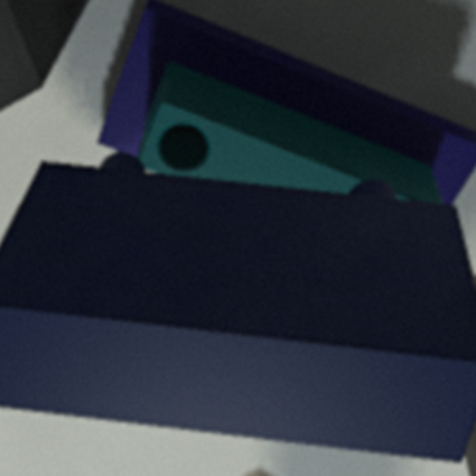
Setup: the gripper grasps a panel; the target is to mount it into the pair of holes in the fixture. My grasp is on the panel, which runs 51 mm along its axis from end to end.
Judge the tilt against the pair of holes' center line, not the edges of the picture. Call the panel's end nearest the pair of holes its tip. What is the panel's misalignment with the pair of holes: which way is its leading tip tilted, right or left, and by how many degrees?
Right, 2.3 degrees
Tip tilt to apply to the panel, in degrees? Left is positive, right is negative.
+2.3°
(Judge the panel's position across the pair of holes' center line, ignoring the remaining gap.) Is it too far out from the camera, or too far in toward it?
Too far in toward the camera, 6 mm.
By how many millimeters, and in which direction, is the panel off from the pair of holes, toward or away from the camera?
6 mm toward the camera
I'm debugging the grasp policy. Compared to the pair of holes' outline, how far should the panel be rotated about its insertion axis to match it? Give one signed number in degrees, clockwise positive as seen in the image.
17.5°
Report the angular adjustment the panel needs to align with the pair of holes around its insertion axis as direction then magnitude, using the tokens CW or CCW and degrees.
CW 17.5
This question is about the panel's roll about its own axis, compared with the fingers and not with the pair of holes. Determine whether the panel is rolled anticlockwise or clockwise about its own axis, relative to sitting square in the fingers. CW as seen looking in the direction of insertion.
clockwise
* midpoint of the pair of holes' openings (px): (292, 189)
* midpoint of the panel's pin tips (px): (246, 186)
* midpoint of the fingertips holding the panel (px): (229, 322)
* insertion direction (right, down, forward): [0.07, -0.61, 0.79]
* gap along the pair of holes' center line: 10 mm
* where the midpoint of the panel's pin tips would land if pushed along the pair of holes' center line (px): (247, 158)
